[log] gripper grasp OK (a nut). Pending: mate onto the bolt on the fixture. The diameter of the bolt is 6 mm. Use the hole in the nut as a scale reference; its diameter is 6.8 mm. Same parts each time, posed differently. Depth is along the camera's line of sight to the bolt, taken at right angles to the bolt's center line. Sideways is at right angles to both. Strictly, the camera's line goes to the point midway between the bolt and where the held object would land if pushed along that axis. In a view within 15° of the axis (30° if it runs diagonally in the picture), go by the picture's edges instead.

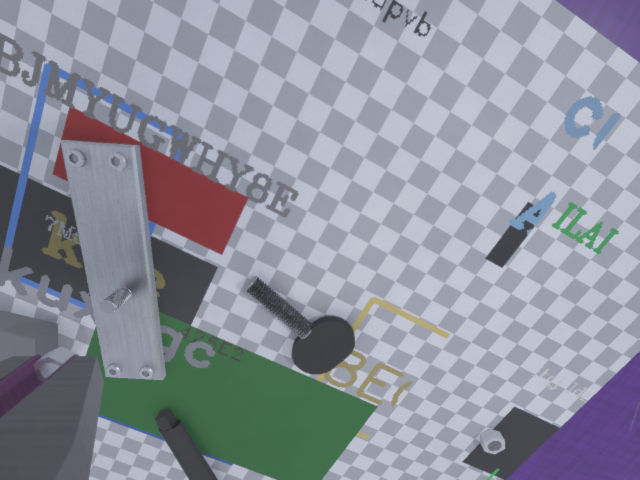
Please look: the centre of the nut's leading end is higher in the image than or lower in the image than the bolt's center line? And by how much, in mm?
lower, 4.8 mm

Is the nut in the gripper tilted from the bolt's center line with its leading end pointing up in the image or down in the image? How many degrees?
0 degrees

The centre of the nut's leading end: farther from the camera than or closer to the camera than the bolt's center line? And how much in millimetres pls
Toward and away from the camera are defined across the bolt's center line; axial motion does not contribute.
farther, 4.2 mm

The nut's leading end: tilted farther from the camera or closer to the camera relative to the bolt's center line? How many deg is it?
0 degrees
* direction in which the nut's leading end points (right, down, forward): [0.00, -0.32, 0.95]

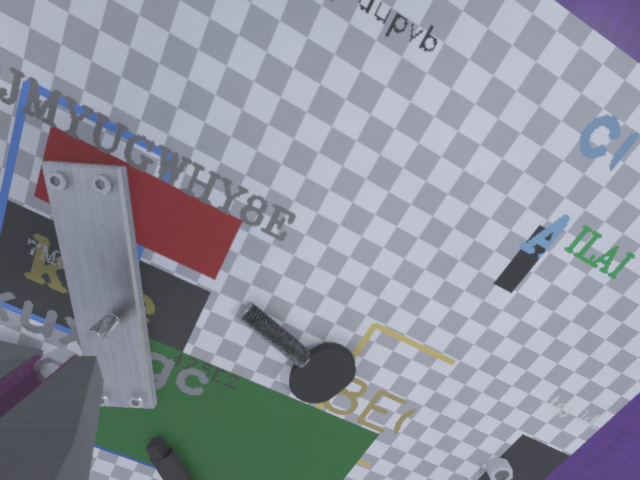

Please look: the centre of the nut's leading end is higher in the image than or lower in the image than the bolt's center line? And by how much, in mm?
0.0 mm

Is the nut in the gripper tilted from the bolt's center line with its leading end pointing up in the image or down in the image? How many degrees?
0 degrees

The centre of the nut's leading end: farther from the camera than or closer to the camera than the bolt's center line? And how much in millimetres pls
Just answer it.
0.0 mm

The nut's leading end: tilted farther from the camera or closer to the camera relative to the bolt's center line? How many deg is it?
0 degrees
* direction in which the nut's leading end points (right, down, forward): [0.00, -0.32, 0.95]

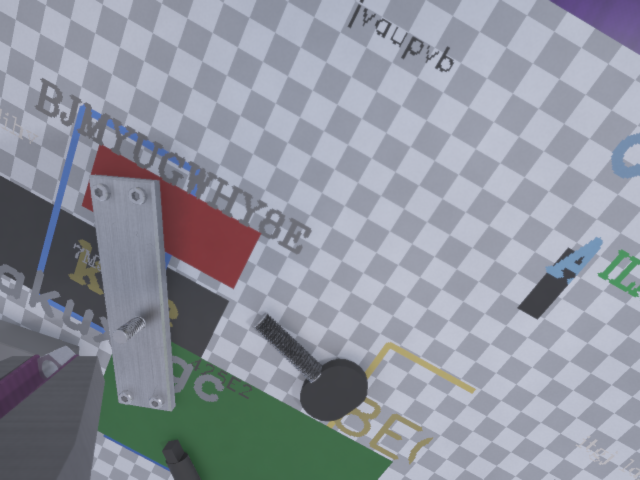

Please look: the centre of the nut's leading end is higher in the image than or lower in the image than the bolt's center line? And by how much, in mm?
higher, 3.4 mm

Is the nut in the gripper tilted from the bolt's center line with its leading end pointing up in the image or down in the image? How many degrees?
down, 8 degrees

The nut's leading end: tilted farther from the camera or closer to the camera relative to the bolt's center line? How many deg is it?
closer, 4 degrees
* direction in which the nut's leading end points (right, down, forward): [0.25, -0.19, 0.95]

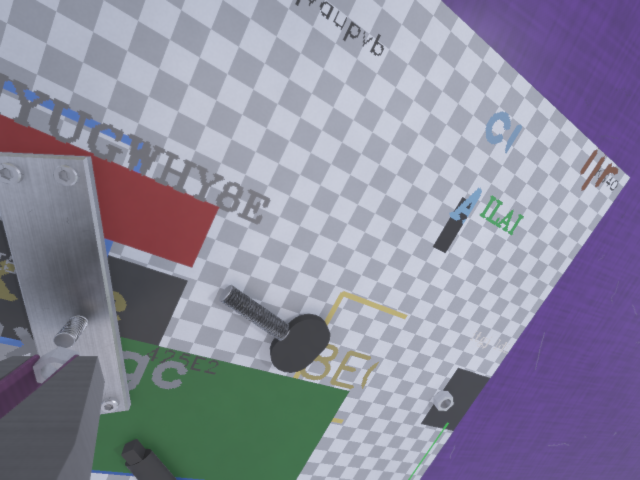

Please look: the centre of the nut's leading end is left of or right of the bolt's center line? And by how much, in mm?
right, 3.4 mm

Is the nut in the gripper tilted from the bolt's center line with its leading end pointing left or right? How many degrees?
0 degrees

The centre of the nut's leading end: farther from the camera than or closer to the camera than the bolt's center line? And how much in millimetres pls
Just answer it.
farther, 1.1 mm

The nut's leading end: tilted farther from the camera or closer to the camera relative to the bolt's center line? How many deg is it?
0 degrees
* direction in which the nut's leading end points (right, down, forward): [-0.26, -0.32, 0.91]

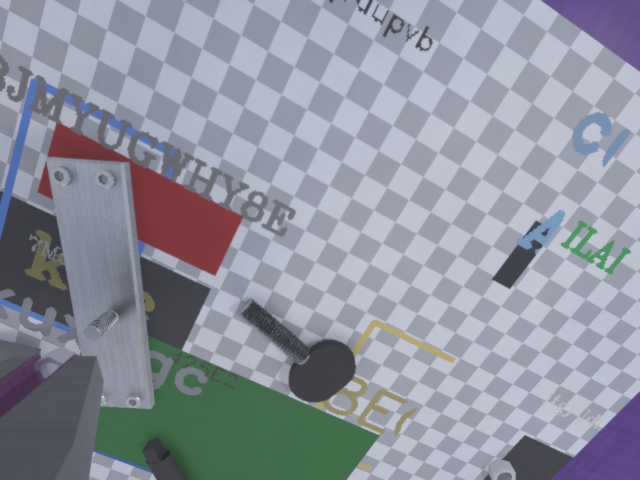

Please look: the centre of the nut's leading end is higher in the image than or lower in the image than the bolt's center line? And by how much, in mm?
lower, 1.6 mm

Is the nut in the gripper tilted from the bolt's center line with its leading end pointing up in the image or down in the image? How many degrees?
up, 2 degrees

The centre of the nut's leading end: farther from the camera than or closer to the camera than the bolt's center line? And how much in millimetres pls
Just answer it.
farther, 1.3 mm

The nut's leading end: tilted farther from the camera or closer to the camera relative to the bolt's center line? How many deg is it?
closer, 1 degree
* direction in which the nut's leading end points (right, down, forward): [0.00, -0.32, 0.95]

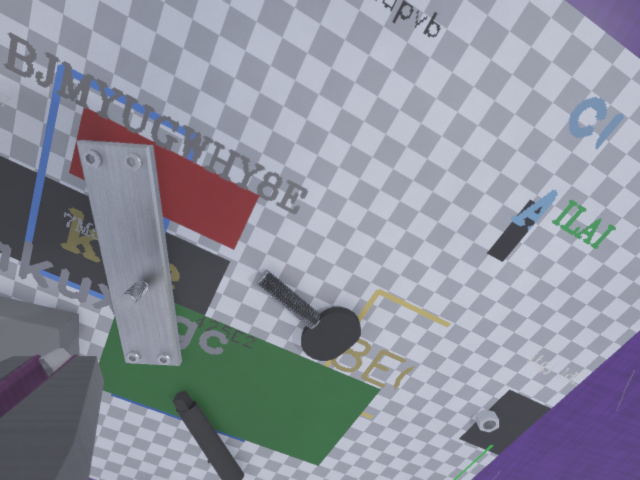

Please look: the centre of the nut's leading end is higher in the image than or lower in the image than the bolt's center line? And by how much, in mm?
lower, 1.1 mm

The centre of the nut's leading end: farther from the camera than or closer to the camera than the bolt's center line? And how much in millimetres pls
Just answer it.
farther, 4.2 mm

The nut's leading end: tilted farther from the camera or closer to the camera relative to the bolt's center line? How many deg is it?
closer, 22 degrees
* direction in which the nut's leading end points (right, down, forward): [0.46, -0.37, 0.81]
